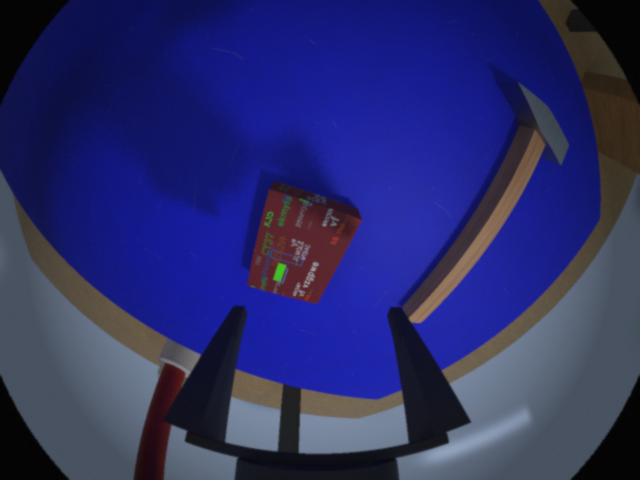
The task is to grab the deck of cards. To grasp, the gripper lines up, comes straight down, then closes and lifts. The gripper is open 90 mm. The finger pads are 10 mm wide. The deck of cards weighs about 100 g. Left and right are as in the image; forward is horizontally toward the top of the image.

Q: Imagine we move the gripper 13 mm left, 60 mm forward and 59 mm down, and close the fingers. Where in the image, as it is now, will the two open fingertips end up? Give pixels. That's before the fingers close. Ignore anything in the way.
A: (236, 187) and (363, 186)

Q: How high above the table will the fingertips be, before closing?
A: 15 mm

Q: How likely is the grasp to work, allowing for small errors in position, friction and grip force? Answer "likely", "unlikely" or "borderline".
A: unlikely
